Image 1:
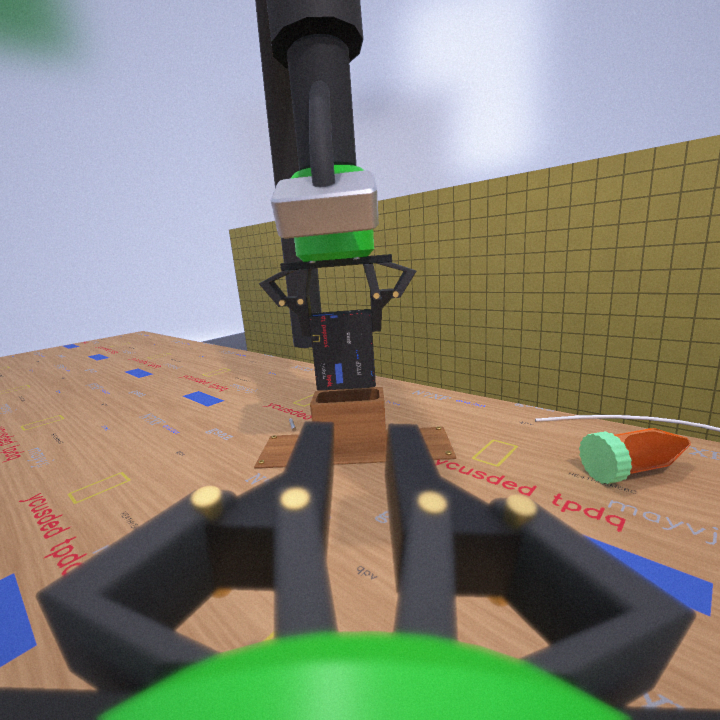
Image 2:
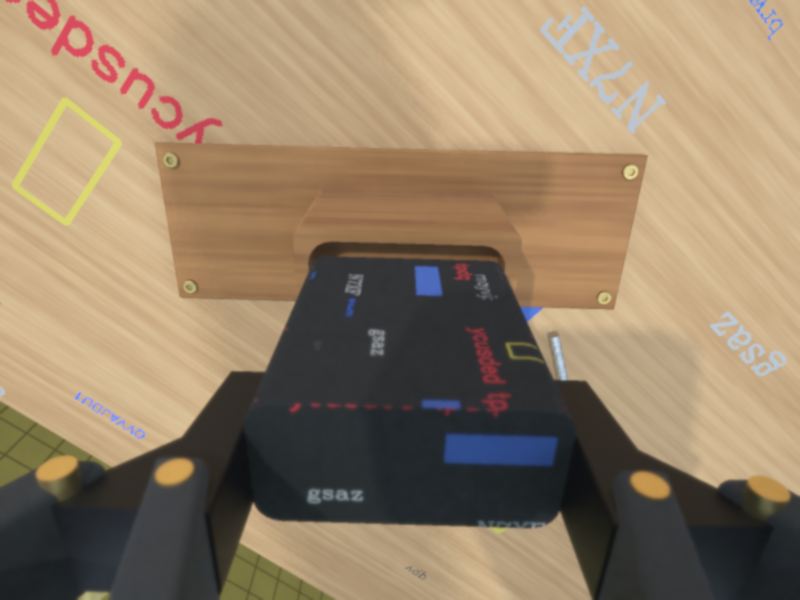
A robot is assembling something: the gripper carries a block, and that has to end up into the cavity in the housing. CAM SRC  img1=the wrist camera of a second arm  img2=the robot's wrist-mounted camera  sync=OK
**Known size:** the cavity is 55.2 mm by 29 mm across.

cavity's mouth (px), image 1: (347, 395)
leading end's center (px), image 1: (346, 384)
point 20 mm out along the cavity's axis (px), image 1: (345, 373)
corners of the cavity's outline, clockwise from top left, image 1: (318, 391), (378, 388), (379, 399), (314, 403)
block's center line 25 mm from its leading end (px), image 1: (344, 356)
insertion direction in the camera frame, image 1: [0.08, 0.96, 0.27]
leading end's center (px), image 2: (406, 300)
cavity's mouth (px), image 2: (405, 291)
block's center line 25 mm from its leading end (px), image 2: (406, 348)
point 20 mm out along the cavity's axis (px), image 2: (406, 323)
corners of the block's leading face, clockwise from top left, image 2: (309, 255), (506, 260), (496, 342), (313, 337)
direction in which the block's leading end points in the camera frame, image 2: [0.02, -0.42, 0.91]
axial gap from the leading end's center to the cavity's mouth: 10.9 mm
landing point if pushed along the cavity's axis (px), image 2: (405, 284)
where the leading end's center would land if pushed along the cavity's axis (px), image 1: (347, 396)

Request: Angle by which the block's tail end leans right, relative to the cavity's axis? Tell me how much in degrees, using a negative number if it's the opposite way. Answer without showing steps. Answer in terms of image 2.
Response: 0

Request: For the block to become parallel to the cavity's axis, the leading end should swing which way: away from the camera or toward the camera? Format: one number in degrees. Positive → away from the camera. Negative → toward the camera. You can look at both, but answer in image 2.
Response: 0

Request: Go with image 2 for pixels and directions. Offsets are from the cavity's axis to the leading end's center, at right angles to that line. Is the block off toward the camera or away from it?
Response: toward

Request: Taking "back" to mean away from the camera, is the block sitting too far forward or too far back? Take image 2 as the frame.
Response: too far forward

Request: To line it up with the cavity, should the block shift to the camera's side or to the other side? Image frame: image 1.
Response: the other side

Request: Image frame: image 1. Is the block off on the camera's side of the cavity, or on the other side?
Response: the camera's side
